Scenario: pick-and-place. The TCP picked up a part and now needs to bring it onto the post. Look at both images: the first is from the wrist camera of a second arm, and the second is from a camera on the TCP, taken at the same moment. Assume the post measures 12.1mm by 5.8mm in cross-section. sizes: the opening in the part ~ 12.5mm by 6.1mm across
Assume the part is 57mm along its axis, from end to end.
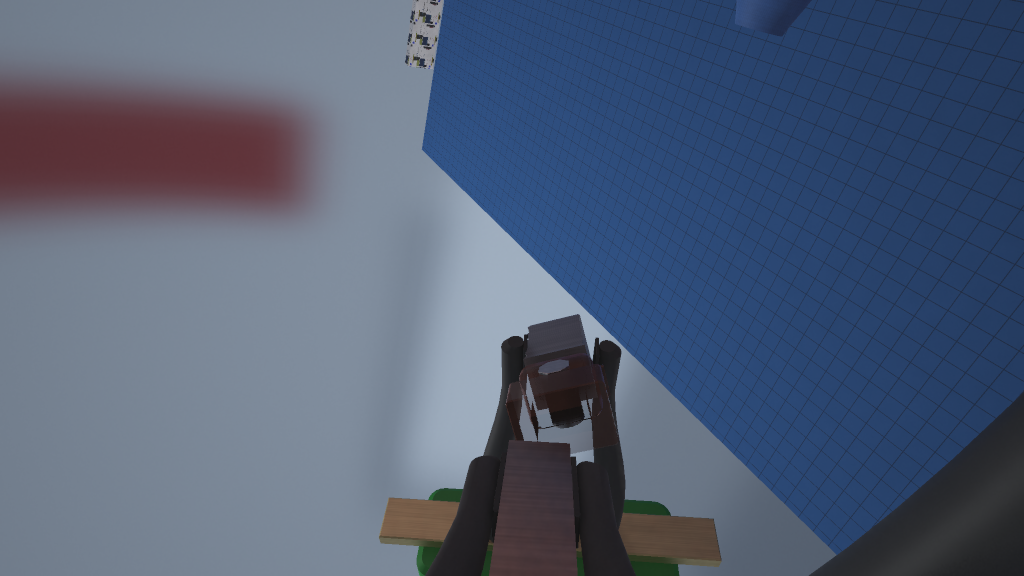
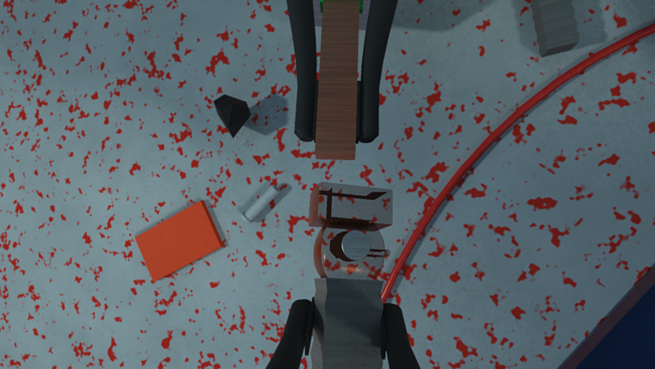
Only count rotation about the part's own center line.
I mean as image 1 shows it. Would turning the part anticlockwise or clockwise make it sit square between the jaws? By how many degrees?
17° clockwise
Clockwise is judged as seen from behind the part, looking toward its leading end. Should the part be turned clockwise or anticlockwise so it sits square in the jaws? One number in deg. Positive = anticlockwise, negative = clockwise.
+17
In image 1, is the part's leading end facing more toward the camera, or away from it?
toward
